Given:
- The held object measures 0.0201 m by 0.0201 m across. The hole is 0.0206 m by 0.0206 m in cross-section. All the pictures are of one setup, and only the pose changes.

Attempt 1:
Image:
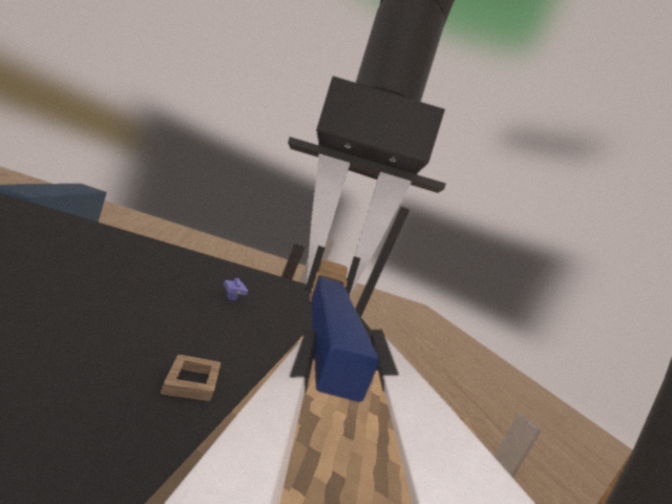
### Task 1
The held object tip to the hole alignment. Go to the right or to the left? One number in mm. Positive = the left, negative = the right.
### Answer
-0.1
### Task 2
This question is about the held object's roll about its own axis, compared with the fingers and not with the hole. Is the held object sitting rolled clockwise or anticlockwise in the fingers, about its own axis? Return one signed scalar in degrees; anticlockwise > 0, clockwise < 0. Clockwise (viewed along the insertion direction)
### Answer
-23
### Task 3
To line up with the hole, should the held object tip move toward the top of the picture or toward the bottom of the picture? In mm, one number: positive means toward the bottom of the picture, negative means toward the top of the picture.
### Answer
+0.2
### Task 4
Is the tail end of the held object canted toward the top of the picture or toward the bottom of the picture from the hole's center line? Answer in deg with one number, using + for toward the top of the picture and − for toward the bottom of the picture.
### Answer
-4
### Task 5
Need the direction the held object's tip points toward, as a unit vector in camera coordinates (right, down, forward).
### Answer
[-0.09, -0.17, 0.98]

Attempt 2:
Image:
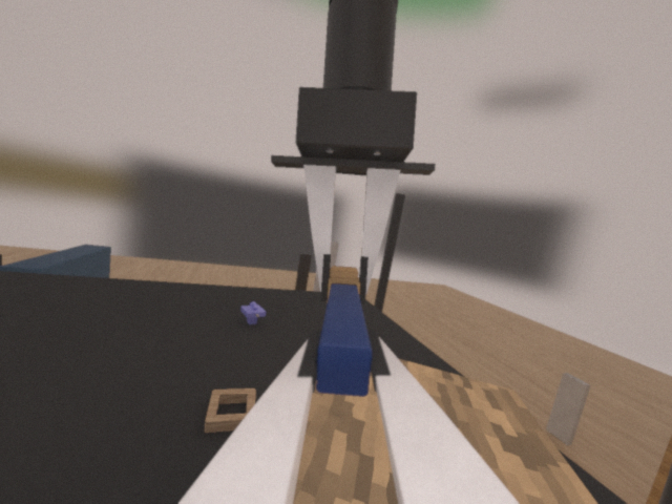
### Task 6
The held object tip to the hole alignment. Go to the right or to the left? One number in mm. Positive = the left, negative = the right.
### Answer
0.0
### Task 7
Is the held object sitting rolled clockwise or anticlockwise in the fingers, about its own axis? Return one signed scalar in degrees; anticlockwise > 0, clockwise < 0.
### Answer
-6
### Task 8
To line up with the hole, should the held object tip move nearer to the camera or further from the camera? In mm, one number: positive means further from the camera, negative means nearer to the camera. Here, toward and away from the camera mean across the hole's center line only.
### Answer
0.0
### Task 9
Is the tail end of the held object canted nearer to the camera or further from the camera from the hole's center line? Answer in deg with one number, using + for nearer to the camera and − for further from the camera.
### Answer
0
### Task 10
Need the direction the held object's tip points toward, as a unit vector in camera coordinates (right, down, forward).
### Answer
[0.05, -0.11, 0.99]

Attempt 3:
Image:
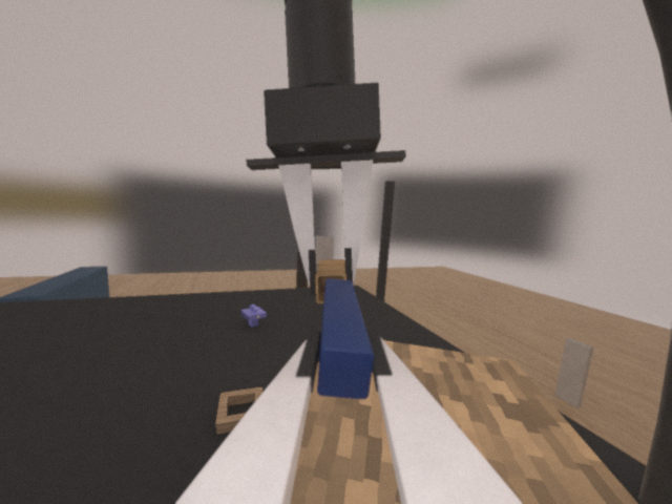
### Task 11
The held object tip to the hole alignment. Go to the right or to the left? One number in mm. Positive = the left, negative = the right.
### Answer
+5.4
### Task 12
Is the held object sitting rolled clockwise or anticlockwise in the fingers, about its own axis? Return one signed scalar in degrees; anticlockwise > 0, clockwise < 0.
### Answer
-9
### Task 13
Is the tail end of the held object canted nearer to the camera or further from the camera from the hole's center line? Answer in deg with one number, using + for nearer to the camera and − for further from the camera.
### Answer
-2
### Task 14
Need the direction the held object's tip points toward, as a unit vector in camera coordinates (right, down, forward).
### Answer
[0.00, -0.16, 0.99]

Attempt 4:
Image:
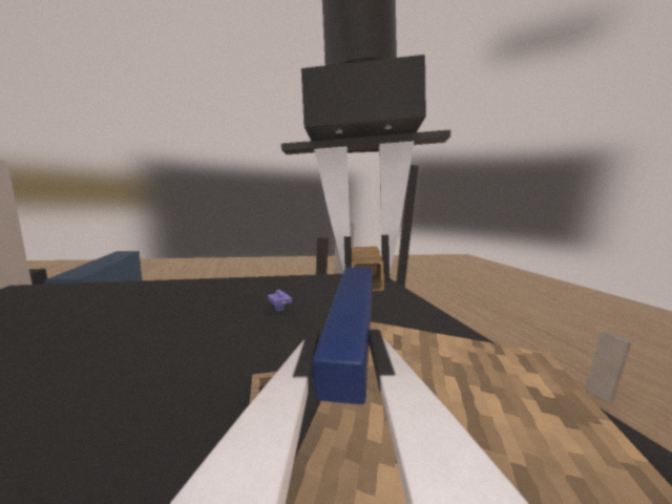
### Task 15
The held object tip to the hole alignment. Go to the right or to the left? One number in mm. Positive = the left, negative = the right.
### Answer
-7.1
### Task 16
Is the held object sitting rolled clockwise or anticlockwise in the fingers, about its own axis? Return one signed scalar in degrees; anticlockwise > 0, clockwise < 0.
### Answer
+1
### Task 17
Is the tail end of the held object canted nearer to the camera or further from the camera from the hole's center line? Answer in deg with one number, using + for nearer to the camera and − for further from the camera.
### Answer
-6
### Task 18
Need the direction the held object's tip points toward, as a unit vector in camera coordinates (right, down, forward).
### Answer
[0.18, -0.30, 0.94]

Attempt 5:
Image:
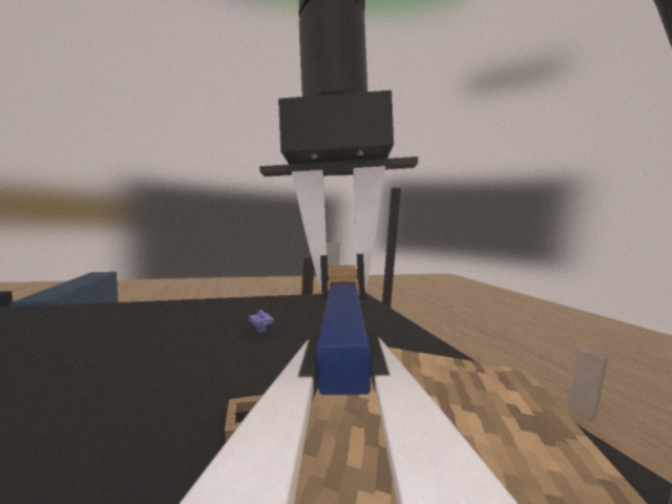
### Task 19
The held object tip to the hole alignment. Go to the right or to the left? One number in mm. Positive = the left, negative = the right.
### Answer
0.0
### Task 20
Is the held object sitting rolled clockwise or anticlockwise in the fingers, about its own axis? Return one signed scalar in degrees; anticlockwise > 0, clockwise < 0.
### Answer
0
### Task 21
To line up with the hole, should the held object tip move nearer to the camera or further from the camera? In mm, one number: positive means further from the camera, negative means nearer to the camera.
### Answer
0.0
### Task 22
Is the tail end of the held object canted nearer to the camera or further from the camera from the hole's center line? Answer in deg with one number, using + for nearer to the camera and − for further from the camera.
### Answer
0
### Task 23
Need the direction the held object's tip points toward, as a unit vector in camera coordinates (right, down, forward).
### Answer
[0.05, -0.11, 0.99]

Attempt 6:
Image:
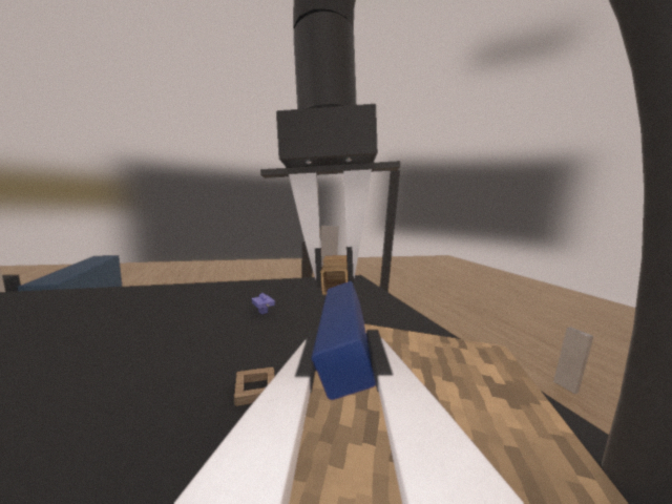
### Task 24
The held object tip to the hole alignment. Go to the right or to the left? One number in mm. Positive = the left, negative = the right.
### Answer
+8.1
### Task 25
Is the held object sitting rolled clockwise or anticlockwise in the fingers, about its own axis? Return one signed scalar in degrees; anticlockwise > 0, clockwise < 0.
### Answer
+18
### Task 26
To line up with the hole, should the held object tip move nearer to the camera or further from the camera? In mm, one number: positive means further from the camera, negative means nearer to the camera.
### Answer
+1.2
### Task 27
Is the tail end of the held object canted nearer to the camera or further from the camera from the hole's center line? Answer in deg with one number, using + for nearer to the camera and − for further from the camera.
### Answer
+4
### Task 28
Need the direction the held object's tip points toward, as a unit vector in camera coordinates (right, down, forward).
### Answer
[0.05, -0.11, 0.99]

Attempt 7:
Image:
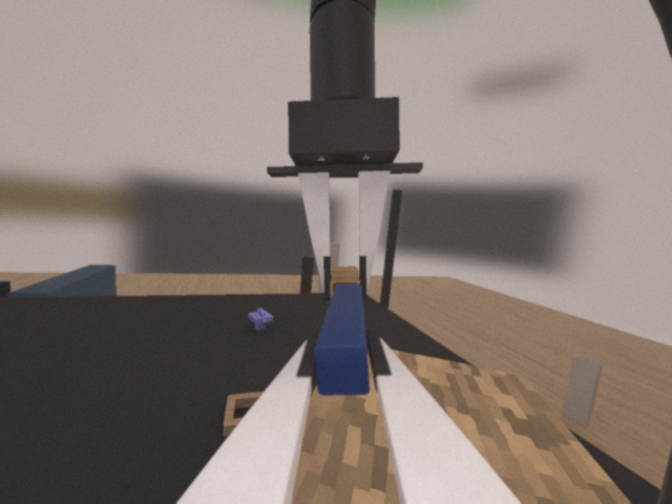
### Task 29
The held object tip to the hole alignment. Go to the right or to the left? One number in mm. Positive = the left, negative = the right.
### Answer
+2.7
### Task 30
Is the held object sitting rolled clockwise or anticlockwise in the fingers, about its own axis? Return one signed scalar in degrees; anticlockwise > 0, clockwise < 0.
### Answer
+2
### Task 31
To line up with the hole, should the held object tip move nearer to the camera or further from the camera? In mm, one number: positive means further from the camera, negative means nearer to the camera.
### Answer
+2.1
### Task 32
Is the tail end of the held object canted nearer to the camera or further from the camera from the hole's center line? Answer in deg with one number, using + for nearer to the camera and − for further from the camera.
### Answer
0
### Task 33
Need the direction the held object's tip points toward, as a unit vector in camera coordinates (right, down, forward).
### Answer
[0.10, -0.11, 0.99]

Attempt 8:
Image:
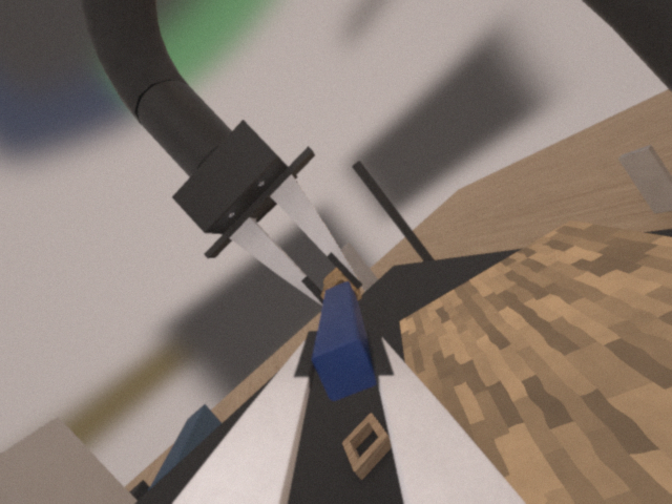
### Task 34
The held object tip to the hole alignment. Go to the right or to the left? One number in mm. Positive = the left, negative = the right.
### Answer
+0.3
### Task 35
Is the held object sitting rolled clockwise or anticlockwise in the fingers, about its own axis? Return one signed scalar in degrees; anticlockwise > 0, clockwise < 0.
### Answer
+21
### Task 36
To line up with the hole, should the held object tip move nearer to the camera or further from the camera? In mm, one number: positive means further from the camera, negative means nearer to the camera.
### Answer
+2.1
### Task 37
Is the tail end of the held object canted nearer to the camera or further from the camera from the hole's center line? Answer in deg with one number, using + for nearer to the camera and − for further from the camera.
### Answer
0
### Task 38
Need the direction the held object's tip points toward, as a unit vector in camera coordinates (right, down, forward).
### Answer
[0.03, -0.11, 0.99]
